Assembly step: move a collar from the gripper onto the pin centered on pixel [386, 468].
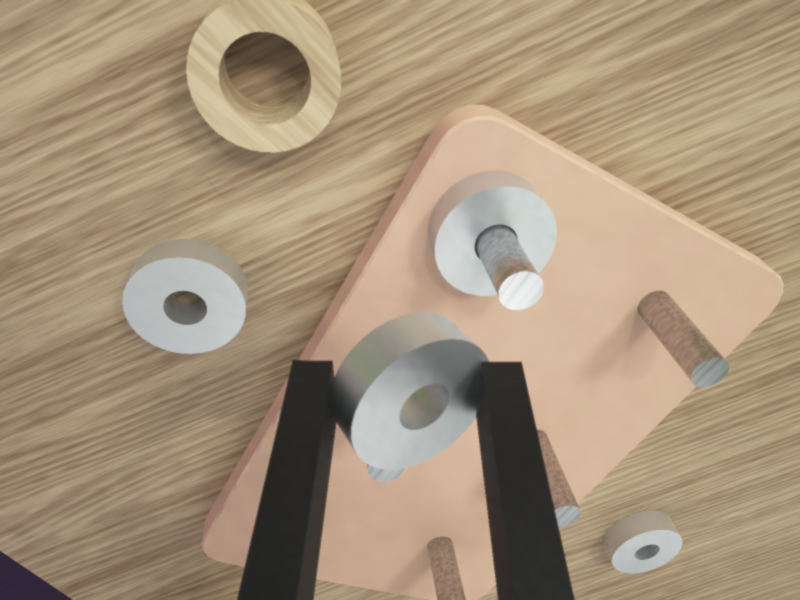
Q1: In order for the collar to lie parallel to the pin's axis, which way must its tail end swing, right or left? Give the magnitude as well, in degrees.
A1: Left, 21 deg

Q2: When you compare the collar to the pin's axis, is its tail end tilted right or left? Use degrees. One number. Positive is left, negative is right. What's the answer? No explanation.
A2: -21

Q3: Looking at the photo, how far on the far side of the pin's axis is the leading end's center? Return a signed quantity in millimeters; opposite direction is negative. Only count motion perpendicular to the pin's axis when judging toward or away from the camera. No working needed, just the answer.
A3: -44

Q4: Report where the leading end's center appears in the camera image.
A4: (399, 376)

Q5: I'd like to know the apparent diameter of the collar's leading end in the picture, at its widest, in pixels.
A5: 154 px

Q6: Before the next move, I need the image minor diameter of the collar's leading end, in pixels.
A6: 100 px

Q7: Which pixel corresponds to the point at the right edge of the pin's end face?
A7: (405, 465)

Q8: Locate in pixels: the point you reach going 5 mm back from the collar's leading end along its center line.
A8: (412, 392)

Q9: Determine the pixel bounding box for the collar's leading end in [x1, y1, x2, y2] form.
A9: [329, 311, 463, 436]

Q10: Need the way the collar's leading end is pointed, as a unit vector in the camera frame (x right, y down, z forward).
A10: [-0.48, -0.50, 0.72]

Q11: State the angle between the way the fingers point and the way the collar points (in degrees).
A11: 30 deg

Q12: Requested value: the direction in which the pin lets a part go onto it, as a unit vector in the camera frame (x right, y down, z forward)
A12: [-0.14, -0.57, 0.81]

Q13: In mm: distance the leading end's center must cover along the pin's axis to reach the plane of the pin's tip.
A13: 15 mm

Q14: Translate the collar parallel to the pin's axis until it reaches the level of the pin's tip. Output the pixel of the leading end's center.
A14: (390, 330)
